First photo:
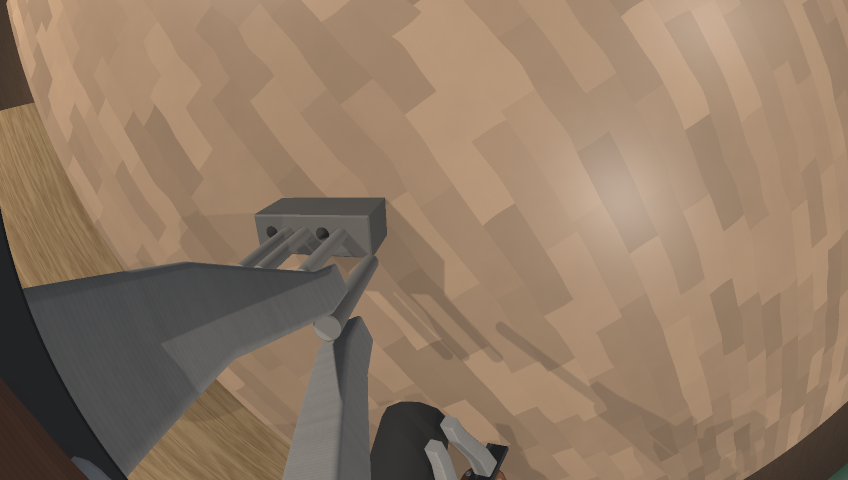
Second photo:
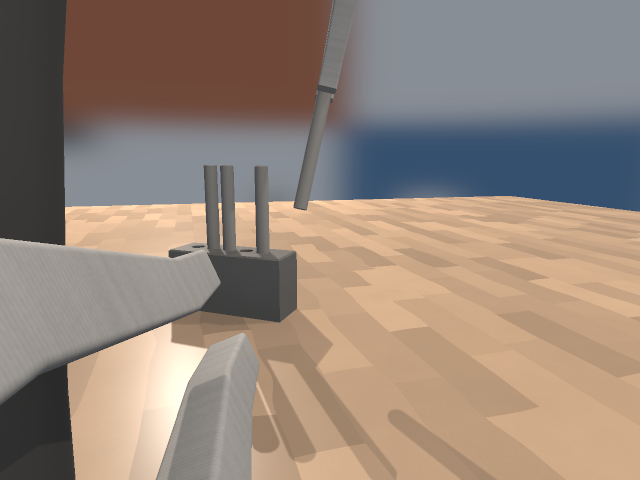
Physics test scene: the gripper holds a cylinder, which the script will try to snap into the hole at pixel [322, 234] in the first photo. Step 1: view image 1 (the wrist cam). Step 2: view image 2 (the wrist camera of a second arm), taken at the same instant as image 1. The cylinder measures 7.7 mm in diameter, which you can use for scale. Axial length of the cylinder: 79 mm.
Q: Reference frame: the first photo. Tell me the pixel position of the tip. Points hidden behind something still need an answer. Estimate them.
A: (370, 262)

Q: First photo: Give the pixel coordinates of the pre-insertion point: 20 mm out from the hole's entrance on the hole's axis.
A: (307, 248)

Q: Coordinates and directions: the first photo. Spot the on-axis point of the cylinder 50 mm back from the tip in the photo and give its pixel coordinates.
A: (348, 295)

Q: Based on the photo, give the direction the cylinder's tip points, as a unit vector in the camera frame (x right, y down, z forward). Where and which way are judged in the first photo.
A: [0.00, -0.18, 0.98]

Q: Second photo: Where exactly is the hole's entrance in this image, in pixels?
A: (246, 250)

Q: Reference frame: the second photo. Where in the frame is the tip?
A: (299, 209)

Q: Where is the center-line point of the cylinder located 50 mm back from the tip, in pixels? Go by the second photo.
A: (318, 120)

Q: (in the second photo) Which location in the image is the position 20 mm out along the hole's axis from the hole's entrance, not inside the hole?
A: (245, 217)

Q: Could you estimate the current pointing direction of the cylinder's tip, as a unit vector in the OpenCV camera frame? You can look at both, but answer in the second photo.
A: [-0.21, 0.98, 0.02]

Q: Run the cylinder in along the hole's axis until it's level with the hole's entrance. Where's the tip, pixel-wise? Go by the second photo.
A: (300, 256)

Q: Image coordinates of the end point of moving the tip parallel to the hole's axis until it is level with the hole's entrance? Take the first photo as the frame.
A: (384, 240)

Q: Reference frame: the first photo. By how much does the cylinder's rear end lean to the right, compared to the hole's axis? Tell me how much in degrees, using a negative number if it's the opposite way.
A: 8

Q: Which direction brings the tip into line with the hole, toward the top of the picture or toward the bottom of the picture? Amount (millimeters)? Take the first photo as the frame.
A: Up, 2.1 mm

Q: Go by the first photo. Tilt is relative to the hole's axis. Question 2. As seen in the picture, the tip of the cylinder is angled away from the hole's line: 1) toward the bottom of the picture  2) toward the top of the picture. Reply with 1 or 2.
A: 1

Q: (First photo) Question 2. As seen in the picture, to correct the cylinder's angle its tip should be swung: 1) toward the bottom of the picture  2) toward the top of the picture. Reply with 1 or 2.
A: 2

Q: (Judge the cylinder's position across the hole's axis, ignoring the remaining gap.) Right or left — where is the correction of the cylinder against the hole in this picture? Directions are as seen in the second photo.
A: Left

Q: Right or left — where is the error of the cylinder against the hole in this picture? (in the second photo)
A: Right

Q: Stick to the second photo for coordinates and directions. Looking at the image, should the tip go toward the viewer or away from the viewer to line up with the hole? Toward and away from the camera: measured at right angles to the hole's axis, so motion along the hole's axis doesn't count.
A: Away

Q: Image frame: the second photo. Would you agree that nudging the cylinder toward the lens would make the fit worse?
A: Yes
